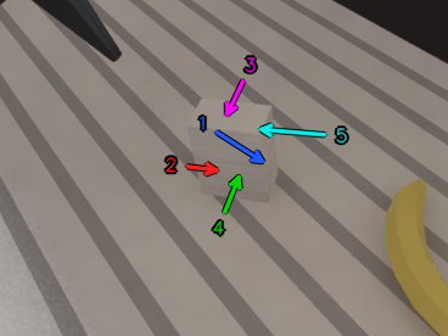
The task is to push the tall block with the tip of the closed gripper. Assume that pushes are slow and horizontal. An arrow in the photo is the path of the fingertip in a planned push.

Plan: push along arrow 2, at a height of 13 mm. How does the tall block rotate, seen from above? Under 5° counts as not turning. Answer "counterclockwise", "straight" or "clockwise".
straight
